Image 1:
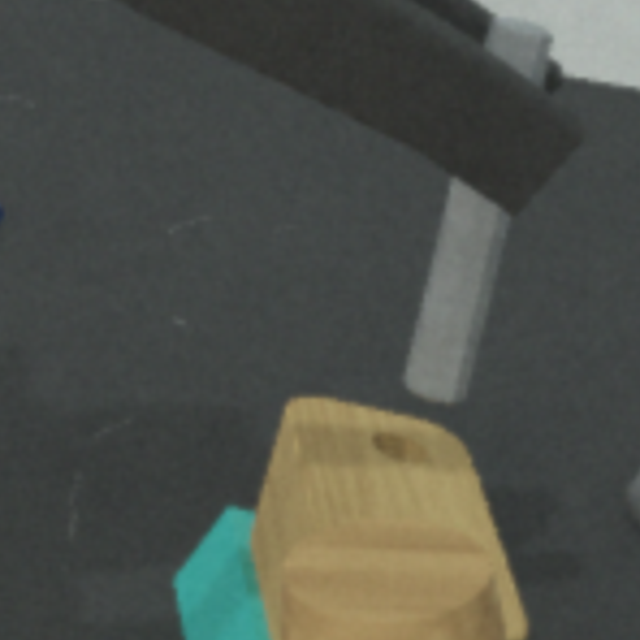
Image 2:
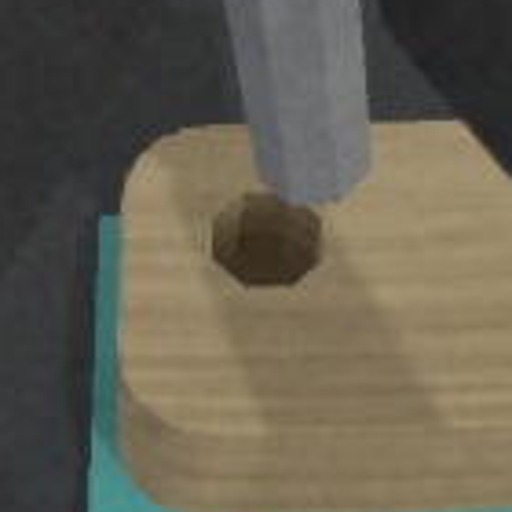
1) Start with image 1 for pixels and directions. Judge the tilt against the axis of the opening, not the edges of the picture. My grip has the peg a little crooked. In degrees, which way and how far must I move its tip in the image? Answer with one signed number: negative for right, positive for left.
2°
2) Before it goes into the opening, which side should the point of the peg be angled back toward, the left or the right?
It should be angled back toward the left.
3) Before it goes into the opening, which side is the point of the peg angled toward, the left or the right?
It's angled toward the right.
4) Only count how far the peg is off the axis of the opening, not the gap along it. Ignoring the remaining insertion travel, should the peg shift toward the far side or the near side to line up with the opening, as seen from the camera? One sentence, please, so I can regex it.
It should shift toward the far side.
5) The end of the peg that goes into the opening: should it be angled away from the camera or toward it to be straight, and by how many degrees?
Away from the camera, 8°
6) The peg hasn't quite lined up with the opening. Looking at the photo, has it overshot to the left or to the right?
It has overshot to the right.
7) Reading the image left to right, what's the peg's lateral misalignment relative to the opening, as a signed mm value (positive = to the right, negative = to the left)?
+2.1 mm
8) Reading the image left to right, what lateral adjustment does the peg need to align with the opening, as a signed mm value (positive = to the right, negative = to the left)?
-2.1 mm
